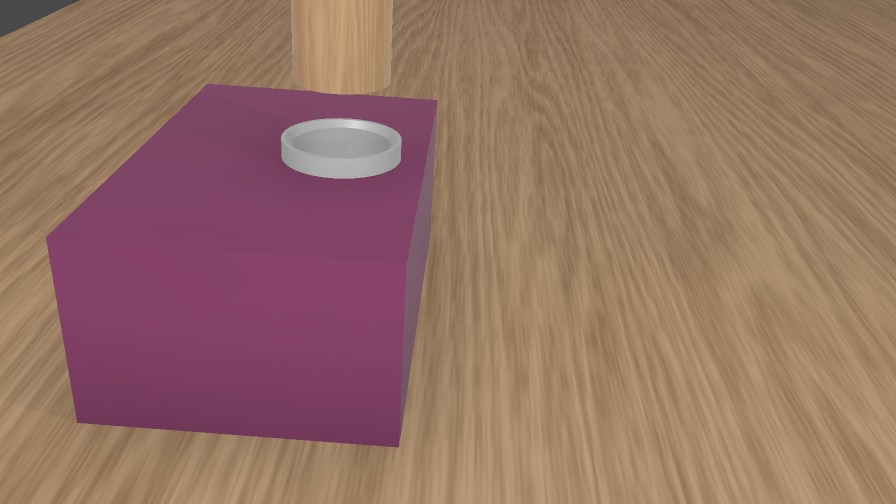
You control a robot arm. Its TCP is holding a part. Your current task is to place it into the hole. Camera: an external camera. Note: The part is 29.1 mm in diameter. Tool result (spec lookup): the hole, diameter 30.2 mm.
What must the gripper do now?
It's lined up and straight, so guide it straight in.
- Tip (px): [342, 80]
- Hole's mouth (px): [341, 137]
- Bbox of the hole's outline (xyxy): [292, 121, 390, 154]
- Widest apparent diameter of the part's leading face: 98 px
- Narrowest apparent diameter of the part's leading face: 27 px
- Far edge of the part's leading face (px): [342, 66]
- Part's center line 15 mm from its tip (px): [342, 29]
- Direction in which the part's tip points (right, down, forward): [-0.06, 0.89, 0.45]
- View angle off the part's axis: 73.9°
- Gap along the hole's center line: 18.1 mm
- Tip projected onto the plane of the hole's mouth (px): [341, 137]
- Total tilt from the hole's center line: 0.0°
